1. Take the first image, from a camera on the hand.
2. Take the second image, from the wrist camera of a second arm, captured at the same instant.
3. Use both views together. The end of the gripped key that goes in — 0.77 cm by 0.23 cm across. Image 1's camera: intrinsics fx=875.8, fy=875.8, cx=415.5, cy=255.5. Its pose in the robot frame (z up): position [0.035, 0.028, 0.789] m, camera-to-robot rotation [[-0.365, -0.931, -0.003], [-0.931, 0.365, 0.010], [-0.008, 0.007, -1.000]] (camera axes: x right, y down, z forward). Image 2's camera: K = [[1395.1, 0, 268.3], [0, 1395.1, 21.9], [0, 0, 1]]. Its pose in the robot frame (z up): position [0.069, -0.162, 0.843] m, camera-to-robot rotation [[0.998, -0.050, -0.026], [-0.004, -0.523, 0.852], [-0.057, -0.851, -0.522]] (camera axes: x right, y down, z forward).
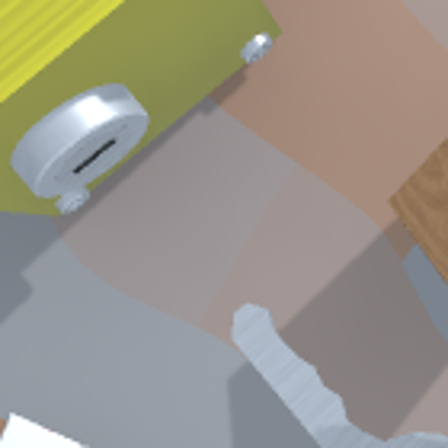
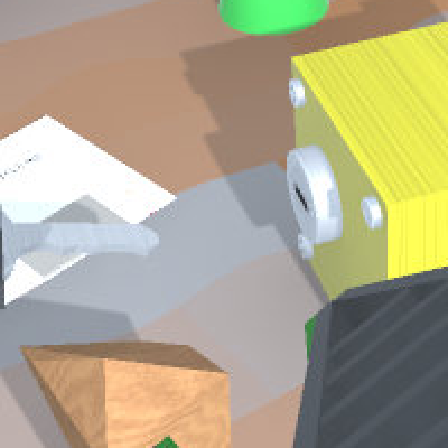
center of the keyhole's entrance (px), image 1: x=94, y=156
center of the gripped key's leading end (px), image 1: x=242, y=310
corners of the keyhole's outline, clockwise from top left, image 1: x=70, y=172, x=111, y=138, x=118, y=140, x=77, y=174
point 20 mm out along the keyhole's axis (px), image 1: x=178, y=259
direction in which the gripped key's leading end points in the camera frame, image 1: [-0.65, -0.66, 0.37]
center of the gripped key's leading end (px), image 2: x=156, y=241
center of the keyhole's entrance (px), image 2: x=301, y=197
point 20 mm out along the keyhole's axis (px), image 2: x=210, y=220
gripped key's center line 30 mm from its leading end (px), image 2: x=14, y=241
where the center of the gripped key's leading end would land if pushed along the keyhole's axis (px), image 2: x=305, y=203
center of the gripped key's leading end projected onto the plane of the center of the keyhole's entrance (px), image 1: x=107, y=145
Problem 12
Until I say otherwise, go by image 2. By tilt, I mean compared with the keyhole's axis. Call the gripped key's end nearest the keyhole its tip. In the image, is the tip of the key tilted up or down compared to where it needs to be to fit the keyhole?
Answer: down
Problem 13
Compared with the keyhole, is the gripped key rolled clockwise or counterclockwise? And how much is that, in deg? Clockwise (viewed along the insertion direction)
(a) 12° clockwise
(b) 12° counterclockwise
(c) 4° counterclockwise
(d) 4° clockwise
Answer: a
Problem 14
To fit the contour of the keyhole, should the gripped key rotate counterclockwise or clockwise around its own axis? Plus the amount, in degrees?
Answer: counterclockwise, 12°
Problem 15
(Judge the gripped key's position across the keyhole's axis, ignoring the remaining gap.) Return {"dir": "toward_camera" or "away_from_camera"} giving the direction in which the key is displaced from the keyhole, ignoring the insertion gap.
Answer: {"dir": "toward_camera"}
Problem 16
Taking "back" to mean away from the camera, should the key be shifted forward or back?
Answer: back
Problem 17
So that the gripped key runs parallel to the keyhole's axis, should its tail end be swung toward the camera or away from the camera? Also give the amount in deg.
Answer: away, 18°
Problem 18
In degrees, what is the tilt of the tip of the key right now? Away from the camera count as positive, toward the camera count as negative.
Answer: +18°
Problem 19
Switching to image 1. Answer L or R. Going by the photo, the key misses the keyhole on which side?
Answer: R
